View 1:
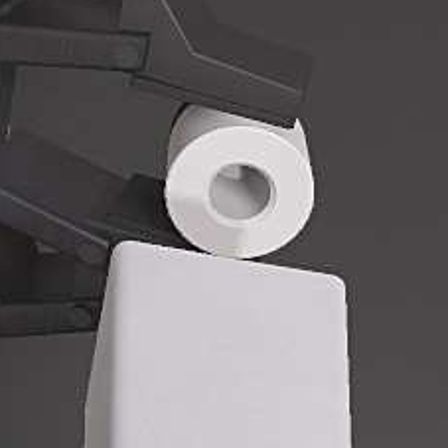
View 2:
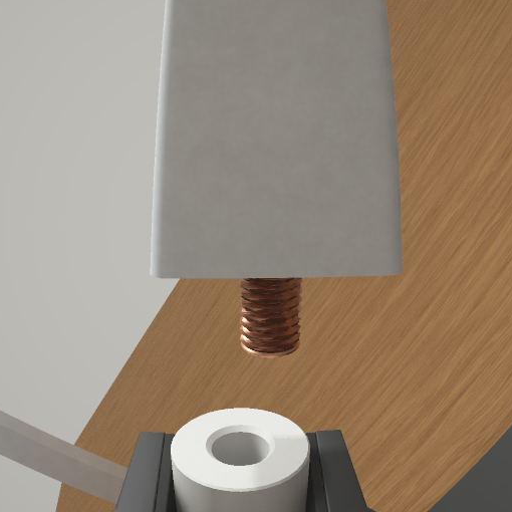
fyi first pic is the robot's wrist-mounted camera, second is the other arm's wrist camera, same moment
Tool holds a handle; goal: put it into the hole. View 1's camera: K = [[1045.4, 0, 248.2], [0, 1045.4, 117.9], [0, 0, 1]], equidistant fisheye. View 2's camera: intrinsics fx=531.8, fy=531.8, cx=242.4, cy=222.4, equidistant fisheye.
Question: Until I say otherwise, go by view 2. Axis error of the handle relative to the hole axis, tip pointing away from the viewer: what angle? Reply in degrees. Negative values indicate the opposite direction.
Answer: 0
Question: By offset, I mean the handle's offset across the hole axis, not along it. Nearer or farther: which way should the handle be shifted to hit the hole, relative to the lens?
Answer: Farther
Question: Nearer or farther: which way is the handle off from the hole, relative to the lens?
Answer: Nearer
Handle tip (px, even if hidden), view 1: [210, 287]
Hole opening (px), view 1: [239, 195]
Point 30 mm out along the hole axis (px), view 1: [244, 287]
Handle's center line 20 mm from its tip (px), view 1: [210, 363]
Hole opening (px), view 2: [240, 444]
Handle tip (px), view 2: [270, 344]
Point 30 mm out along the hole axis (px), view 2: [238, 300]
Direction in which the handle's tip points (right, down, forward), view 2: [0.01, 0.97, 0.23]
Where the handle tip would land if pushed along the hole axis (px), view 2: [268, 457]
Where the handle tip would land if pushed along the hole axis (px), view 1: [210, 215]
